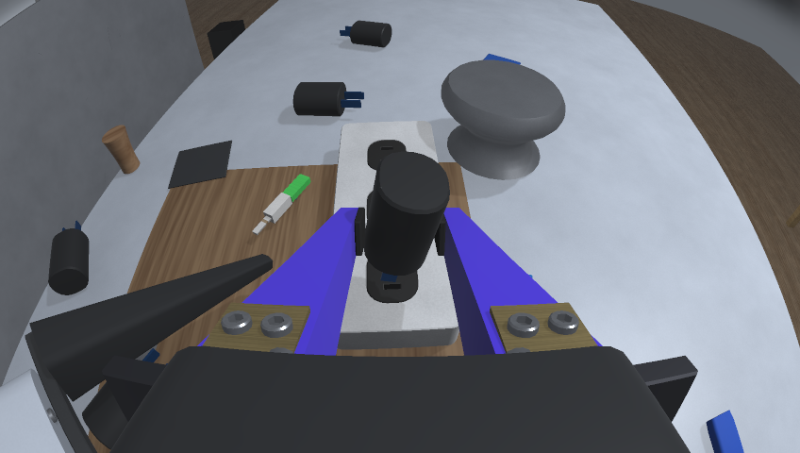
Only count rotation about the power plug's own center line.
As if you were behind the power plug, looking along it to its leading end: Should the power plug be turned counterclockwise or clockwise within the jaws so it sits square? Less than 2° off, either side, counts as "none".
none
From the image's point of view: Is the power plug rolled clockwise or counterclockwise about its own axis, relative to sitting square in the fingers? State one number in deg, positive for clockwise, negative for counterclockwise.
0
